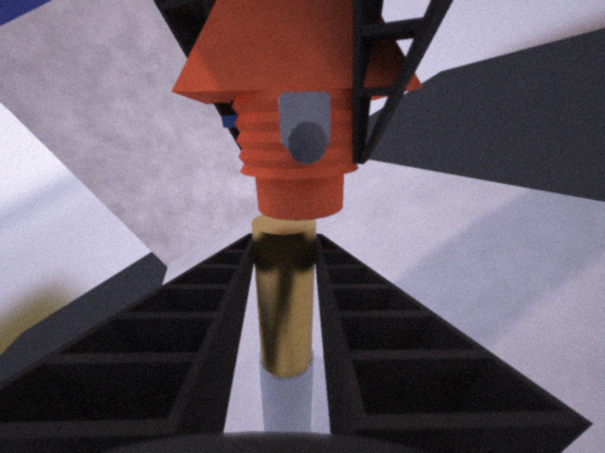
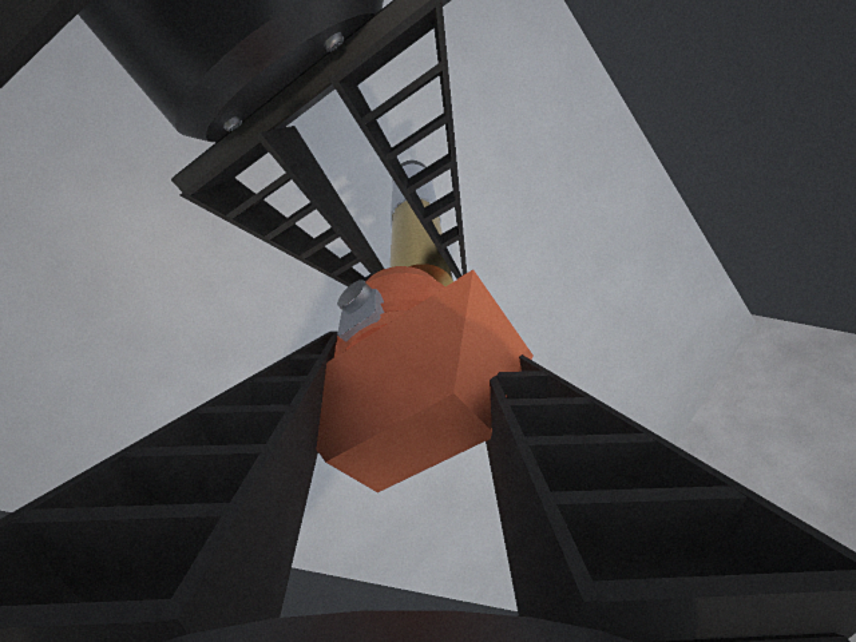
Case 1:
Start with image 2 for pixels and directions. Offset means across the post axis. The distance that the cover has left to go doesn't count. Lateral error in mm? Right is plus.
-7.1 mm
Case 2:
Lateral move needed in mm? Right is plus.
7.1 mm
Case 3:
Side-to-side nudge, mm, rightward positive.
7.1 mm
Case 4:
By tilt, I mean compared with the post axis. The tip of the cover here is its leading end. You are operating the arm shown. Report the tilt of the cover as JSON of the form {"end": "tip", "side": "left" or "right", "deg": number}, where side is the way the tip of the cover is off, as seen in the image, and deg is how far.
{"end": "tip", "side": "left", "deg": 2}
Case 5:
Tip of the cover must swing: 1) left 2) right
2
